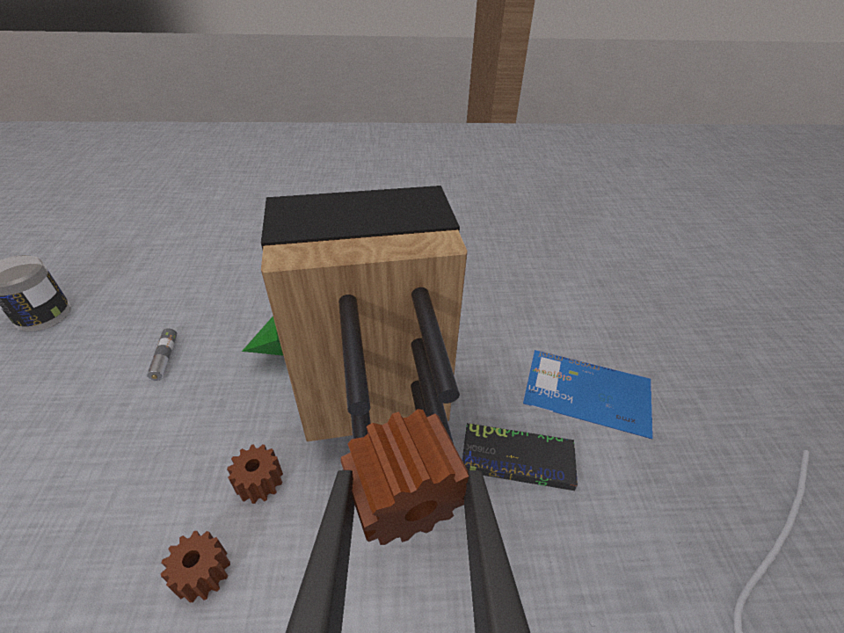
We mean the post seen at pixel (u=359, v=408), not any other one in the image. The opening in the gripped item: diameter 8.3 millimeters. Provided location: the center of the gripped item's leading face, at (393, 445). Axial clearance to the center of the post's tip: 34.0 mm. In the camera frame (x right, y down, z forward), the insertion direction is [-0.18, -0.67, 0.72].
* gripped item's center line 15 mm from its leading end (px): (415, 497)
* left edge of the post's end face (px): (347, 410)
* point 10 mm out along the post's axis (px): (361, 433)
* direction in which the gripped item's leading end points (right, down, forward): [-0.39, -0.63, 0.67]
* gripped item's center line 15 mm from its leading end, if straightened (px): (402, 501)
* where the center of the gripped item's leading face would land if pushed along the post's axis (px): (378, 350)
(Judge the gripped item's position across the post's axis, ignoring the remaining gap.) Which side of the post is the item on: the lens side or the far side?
the lens side
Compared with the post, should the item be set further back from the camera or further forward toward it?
Further back
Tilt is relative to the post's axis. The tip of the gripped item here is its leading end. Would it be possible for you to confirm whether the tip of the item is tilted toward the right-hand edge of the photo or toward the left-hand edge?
It is tilted toward the left-hand edge.
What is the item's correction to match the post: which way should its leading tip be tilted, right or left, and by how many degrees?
Right, 13 degrees
